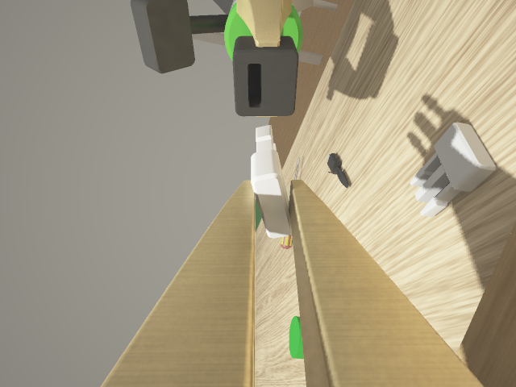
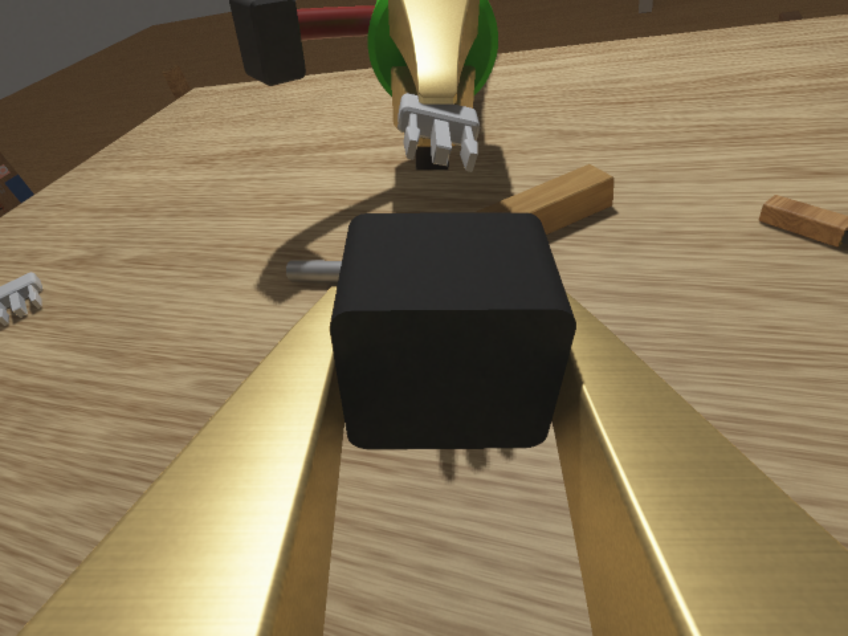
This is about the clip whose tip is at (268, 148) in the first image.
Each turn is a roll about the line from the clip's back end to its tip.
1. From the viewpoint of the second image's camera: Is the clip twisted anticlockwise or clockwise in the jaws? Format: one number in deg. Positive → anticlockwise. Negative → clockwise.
-13
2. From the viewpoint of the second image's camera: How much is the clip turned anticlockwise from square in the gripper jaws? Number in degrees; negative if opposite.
-13
